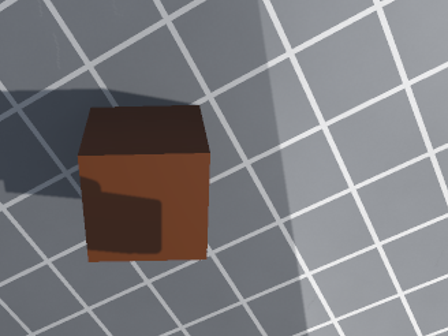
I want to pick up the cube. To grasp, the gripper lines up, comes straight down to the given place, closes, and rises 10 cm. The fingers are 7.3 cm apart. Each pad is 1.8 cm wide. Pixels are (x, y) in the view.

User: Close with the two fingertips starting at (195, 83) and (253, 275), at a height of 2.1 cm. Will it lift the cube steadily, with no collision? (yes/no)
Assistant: no
